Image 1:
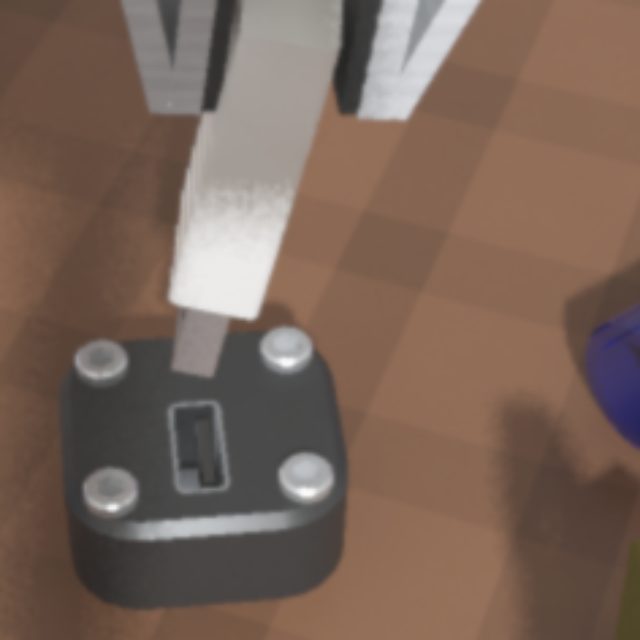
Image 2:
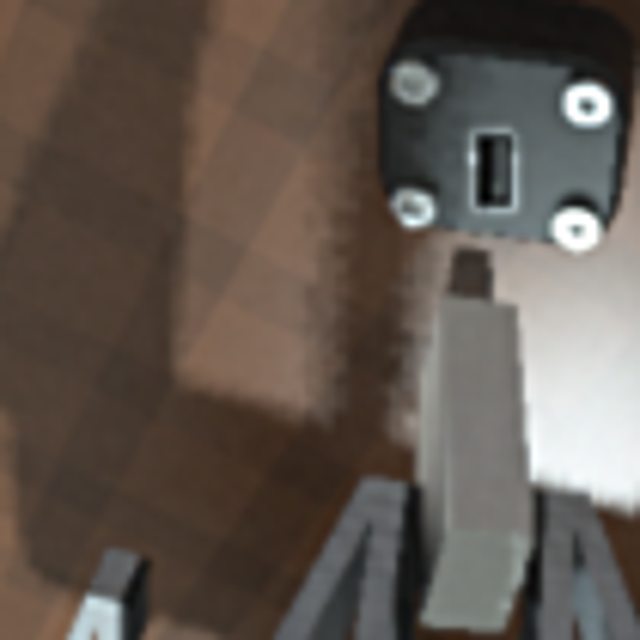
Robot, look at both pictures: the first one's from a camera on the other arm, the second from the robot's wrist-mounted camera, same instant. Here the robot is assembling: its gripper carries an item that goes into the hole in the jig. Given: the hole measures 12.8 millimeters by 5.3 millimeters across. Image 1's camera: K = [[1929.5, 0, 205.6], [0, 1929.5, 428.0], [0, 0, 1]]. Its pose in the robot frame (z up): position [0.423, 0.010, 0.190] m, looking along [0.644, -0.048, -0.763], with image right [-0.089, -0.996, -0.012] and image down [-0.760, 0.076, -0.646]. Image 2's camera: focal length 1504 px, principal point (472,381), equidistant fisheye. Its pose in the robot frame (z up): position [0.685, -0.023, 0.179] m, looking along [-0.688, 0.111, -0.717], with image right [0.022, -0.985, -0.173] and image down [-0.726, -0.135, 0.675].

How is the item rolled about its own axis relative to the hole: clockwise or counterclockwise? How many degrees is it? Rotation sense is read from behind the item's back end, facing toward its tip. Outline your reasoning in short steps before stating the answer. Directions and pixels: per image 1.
Across its tip, its midline runs from (176,330) to (216,338)
Matched to the hole, that would run from (176,333) to (216,335)
So it's rolled about 10° clockwise
=> clockwise, 10°

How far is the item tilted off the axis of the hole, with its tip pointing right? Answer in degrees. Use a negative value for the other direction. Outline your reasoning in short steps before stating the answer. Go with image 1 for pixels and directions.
Tip at (196,334)
30 mm back along its center line: (254,127)
If it were straight, that would be at (191,122)
The difference has a component of 63.5 px right
At about 10.35 px/mm, that's 63.5 / 10.35 = 6.1 mm
Its back end leans asin(6.1 / 30) = 12° that way, so its tip points left
=> -12

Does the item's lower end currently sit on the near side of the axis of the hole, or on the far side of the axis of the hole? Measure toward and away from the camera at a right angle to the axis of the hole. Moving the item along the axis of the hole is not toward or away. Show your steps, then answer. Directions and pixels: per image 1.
Image 1: tip at (196,334), hole at (198,446)
Image 2: tip at (464,282), hole at (493,172)
Let g be the gap along the axis, d the offset away from image 1's camera, and s the offset to the right in image 1
s ≈ 0.1 mm
In image 1 it looks 12.1 mm out along the axis: 0.64 g + 0.77 d = 12.1
In image 2 it looks 14.3 mm out along the axis: 0.59 g - 0.8 d - 0.1 s = 14.3
Solving: g = 21.4 mm, d = -2.1 mm
=> near side

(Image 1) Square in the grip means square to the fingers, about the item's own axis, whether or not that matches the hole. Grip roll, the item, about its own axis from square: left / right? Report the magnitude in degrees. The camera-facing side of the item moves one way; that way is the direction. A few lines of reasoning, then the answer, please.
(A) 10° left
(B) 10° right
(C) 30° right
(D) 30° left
Across its tip, its midline runs from (176,330) to (216,338)
Square in the fingers, that would run from (176,333) to (216,335)
So it's rolled about 10° left
=> A

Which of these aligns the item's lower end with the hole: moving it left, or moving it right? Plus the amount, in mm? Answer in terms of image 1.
left, 0.1 mm

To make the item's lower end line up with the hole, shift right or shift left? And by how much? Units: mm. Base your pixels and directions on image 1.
left, 0.1 mm
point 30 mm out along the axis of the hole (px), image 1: (193,265)
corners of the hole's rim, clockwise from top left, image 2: (474,130), (514,135), (510,212), (472,207)
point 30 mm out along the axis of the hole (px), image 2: (452,315)
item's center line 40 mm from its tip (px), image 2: (474,531)
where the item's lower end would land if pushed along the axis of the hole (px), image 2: (492,184)
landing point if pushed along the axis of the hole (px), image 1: (199,459)

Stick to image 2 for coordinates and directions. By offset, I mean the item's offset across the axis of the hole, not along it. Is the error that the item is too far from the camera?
Yes

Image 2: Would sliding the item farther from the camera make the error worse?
Yes
